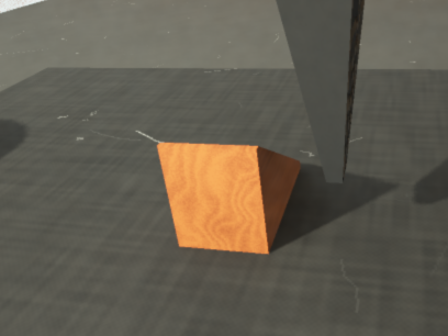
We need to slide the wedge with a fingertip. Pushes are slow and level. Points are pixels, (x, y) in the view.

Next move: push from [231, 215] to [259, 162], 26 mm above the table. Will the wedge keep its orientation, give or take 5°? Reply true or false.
false
